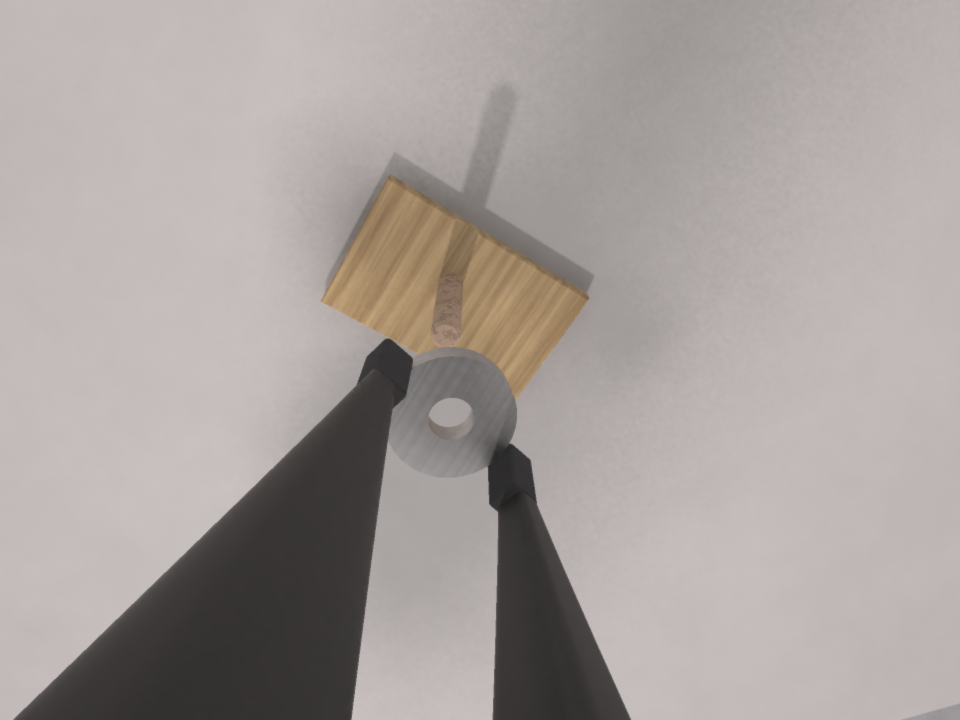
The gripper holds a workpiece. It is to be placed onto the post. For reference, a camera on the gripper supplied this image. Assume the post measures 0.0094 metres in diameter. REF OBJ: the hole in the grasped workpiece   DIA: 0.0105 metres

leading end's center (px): (449,406)
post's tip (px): (445,335)
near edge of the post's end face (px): (446,324)
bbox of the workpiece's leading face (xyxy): [385, 346, 511, 463]
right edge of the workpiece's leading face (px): (511,409)
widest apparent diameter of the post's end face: 24 px
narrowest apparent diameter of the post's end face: 22 px
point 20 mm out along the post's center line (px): (442,364)

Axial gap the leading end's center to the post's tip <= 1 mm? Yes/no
no
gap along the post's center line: 0.0479 m
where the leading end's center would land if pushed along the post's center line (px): (454,327)

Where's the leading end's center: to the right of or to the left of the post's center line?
right

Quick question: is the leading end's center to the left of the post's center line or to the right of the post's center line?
right

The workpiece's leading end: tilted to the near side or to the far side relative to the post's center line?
far side

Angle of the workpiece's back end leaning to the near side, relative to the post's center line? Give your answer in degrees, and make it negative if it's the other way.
+6.3

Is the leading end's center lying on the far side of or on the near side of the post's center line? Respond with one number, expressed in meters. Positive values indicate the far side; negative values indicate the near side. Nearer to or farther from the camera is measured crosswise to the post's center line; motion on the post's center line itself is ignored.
-0.0029

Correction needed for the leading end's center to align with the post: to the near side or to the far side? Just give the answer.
far side
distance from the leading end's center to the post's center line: 0.0038 m
